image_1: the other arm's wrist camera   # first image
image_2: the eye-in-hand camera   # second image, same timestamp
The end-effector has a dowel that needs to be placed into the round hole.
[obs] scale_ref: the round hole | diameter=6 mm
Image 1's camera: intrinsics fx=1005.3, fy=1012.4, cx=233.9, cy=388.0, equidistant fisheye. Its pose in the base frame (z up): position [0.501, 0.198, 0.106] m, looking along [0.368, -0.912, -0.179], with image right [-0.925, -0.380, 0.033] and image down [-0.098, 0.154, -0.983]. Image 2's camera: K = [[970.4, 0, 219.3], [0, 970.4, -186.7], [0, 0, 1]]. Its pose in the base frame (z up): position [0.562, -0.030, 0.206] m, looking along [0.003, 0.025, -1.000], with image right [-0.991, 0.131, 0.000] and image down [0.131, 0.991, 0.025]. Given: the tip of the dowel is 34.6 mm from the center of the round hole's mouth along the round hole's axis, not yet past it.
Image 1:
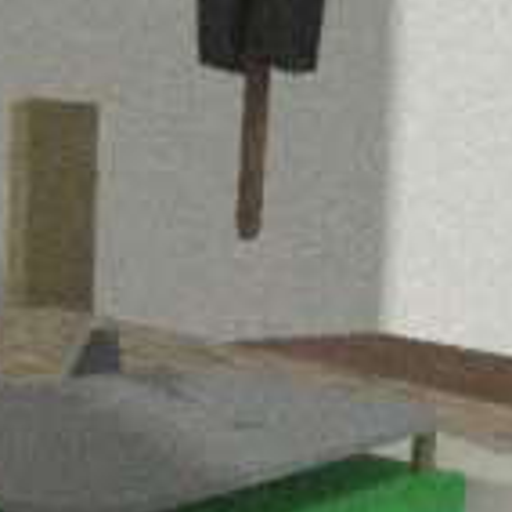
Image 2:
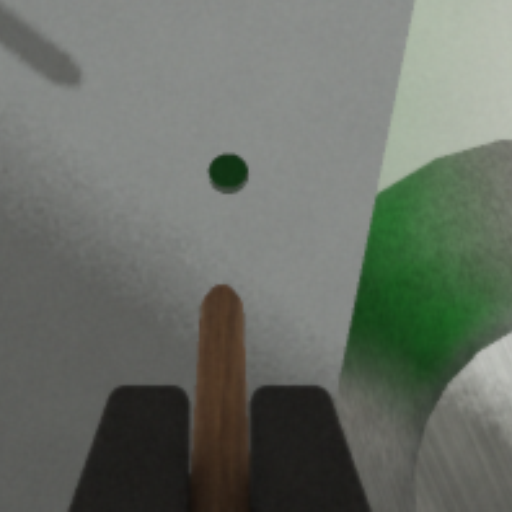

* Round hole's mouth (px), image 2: (228, 173)

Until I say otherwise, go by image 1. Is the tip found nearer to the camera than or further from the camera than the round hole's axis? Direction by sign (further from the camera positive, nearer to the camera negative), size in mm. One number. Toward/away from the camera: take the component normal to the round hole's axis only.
+0.4
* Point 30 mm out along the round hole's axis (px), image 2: (230, 276)
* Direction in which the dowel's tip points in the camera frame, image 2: [0.01, 0.05, 1.00]
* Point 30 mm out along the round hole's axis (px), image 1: (251, 265)

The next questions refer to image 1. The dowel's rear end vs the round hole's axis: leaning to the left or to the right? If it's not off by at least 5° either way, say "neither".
neither

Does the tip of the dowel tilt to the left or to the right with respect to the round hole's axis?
Left
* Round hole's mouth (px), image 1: (246, 425)
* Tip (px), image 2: (222, 298)
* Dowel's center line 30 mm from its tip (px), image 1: (257, 78)
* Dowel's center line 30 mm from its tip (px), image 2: (220, 469)
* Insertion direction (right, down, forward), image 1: [-0.03, 0.98, 0.18]
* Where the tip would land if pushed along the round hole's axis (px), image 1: (241, 425)
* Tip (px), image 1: (247, 239)

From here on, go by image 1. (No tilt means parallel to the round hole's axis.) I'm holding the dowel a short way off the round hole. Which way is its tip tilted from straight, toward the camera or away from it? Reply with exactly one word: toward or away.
toward
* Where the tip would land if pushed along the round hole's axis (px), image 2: (221, 174)
